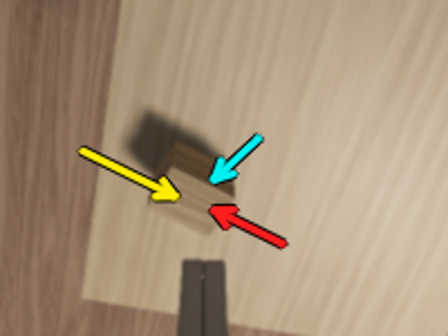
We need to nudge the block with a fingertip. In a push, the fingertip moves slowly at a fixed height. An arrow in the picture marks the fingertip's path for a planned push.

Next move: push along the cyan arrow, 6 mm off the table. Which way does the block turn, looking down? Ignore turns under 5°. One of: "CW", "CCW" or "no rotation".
CW
